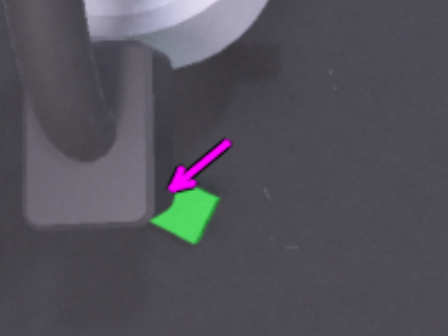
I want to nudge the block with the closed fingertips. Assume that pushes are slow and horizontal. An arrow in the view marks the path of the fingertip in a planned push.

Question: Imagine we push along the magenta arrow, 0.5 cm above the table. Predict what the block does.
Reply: It slides, and turns counterclockwise by about 30° (seen from above).
